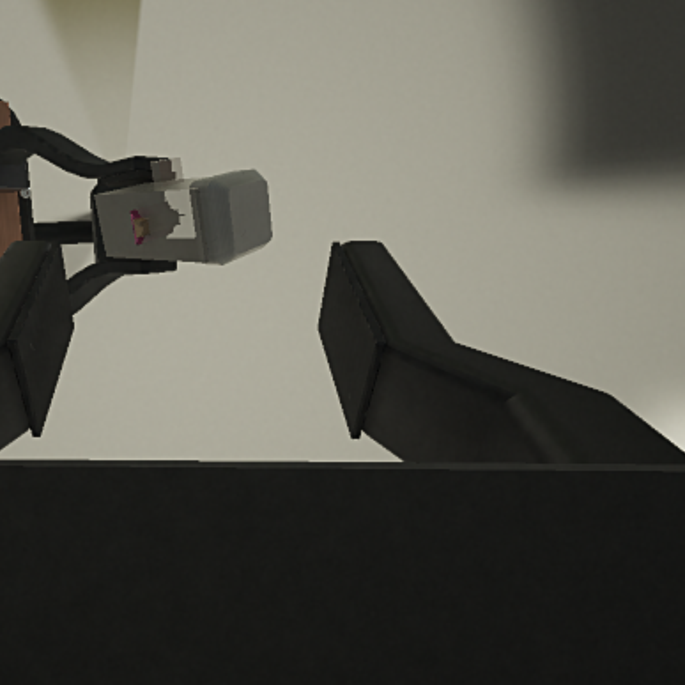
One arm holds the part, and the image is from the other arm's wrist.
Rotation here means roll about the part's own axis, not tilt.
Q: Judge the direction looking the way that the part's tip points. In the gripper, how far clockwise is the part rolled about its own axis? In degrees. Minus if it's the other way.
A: 11
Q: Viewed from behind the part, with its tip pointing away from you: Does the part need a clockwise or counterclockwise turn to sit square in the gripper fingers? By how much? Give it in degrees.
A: counterclockwise, 11°
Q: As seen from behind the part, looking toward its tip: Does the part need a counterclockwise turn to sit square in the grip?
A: yes
